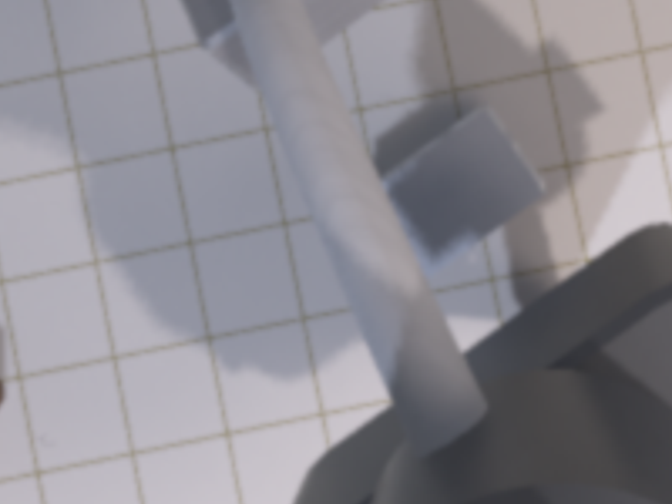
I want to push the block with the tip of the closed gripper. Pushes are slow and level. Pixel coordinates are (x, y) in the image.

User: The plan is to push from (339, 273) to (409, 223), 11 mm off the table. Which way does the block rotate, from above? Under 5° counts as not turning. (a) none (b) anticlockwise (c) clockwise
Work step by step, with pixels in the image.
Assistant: In the image, it goes mostly right.
The center of mass is at (454, 190).
The push's line passes through the center of mass.
Pushing right, through the center of mass, slides it with almost no turn.
Answer: a
